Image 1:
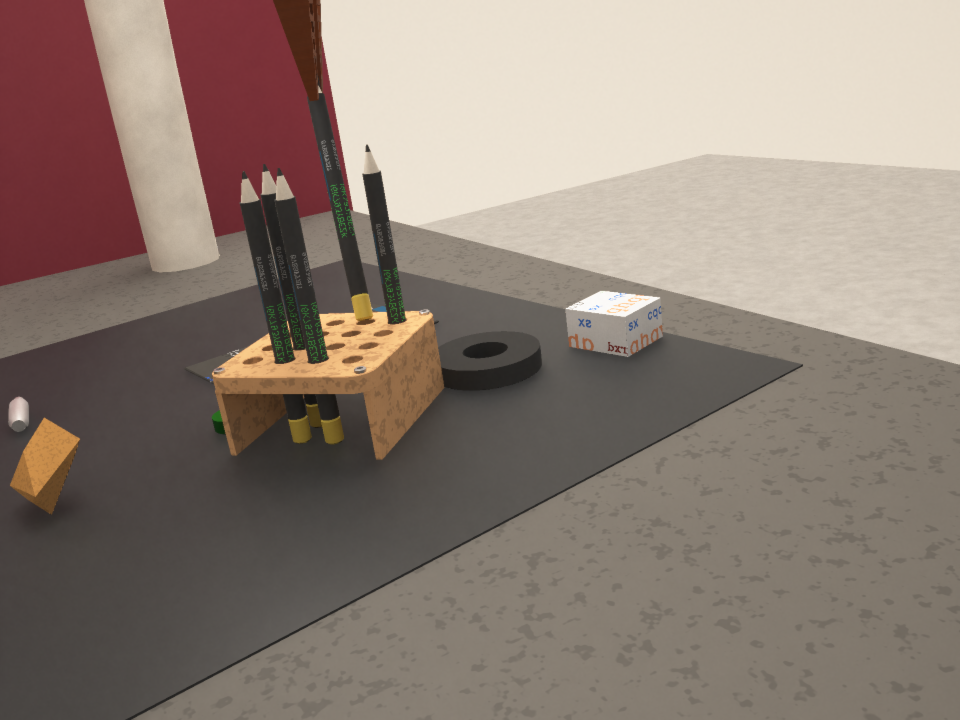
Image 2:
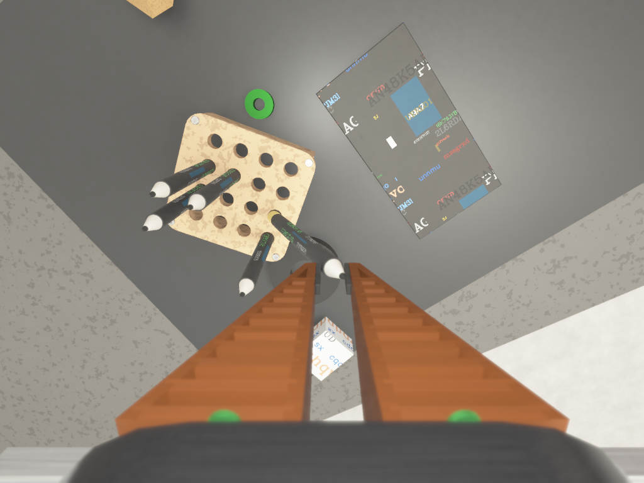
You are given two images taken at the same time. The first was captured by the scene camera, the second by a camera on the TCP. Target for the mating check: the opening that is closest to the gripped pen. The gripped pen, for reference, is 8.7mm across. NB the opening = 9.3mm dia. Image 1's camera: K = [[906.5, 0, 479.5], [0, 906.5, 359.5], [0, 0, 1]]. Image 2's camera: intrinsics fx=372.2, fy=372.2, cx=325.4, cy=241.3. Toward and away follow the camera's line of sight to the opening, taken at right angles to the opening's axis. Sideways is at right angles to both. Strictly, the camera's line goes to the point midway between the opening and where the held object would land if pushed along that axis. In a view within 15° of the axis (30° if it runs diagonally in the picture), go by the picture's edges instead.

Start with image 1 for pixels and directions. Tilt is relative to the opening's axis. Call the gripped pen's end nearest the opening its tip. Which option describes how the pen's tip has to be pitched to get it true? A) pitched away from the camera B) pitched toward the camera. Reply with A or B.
A
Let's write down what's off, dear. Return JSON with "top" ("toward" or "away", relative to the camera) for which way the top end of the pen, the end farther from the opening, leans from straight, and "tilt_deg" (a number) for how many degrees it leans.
{"top": "away", "tilt_deg": 20}
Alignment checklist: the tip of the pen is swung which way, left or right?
right
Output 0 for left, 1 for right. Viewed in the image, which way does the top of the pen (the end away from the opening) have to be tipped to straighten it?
1
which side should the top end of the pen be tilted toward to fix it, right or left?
right
